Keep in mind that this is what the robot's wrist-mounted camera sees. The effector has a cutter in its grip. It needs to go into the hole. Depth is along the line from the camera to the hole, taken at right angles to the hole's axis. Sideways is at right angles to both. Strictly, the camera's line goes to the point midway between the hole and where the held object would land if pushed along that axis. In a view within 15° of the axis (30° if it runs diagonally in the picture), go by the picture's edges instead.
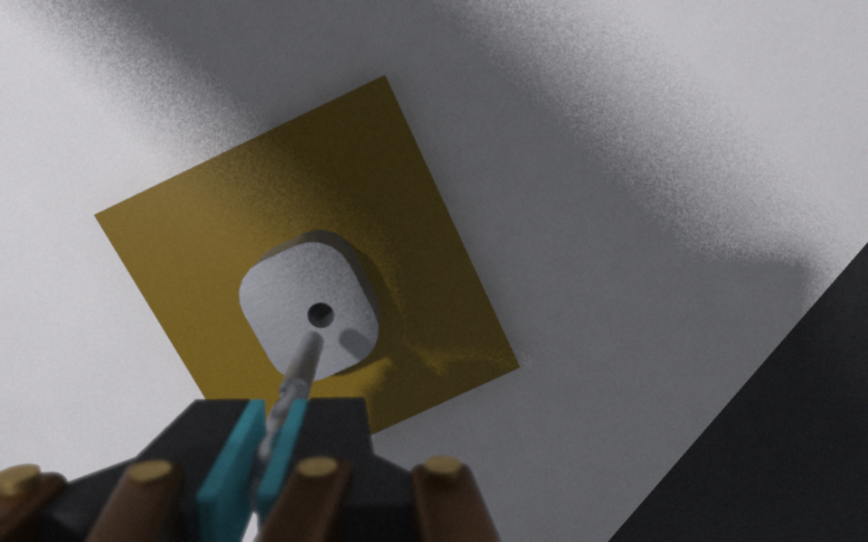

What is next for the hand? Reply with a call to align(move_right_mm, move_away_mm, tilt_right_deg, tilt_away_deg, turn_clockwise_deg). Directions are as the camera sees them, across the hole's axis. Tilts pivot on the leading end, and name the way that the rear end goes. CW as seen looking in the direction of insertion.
align(0.0, -0.1, 0, 0, 0)
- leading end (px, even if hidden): (311, 342)
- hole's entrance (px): (320, 315)
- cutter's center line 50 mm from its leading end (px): (273, 450)
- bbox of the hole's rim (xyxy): [307, 302, 334, 328]
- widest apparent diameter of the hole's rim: 27 px
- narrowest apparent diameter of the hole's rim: 25 px
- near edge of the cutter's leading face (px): (314, 333)
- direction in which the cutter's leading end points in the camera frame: [-0.06, -0.24, 0.97]
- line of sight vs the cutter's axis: 20.9 degrees
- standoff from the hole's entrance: 19.9 mm
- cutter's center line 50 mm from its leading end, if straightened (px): (274, 450)
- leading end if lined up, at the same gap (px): (311, 341)
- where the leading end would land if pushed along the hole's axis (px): (320, 315)
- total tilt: 0.1 degrees
